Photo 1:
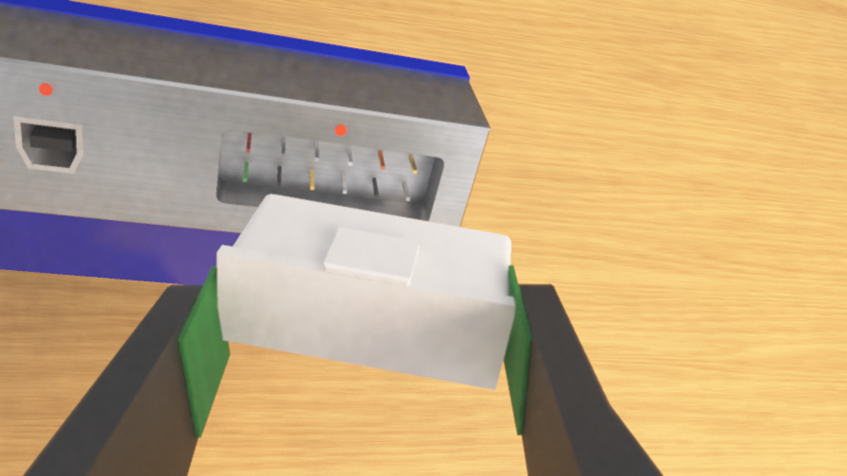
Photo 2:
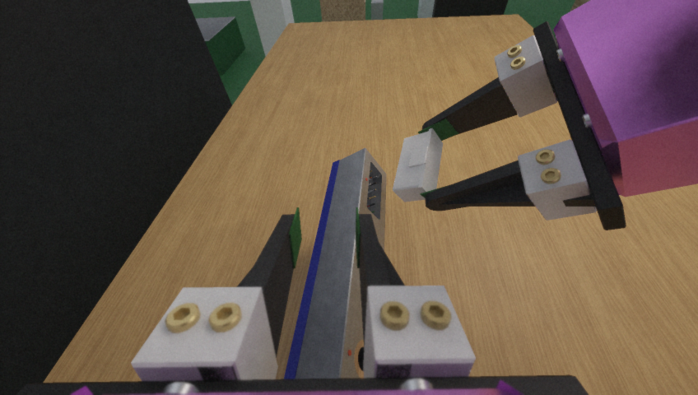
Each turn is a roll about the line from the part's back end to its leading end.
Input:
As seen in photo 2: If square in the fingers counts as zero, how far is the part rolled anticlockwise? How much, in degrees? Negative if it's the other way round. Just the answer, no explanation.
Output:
-7.2

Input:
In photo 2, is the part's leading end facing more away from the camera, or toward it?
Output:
away

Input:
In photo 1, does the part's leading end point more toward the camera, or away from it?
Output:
away
